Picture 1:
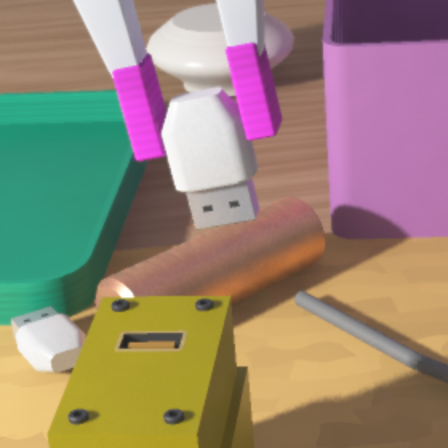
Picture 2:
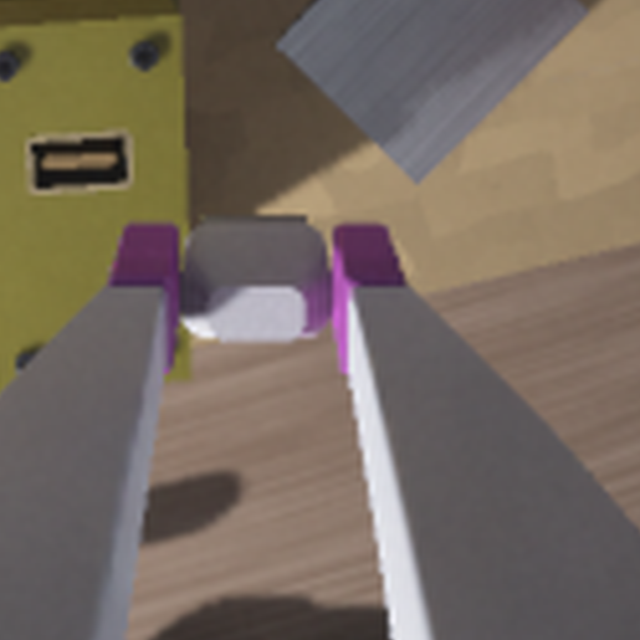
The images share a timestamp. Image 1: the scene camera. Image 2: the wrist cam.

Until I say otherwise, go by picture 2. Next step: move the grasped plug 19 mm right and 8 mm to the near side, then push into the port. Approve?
No. That move goes the wrong way. Tilt the grasped plug's tail end 8 deg right and 7 deg to the far side, pivoting on its leading end. Shift the grasped plug 19 mm left and 8 mm to the near side. Then guide it straight in.
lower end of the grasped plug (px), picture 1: [228, 219]
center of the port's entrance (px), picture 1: [151, 341]
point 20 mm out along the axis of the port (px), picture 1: [141, 262]
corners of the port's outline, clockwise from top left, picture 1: [124, 333], [183, 332], [178, 349], [118, 349]
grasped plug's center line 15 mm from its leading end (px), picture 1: [211, 153]
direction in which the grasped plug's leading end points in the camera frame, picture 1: [0.22, 0.89, 0.40]
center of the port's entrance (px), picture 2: [79, 162]
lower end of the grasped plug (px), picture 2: [254, 239]
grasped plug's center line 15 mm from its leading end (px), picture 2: [255, 276]
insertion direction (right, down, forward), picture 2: [-0.08, -0.37, 0.93]
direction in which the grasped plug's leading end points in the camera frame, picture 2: [0.10, -0.31, 0.95]
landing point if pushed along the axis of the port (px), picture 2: [217, 165]
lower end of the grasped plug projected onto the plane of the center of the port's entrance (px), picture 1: [238, 345]
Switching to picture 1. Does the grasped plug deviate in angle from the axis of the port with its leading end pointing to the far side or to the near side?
near side
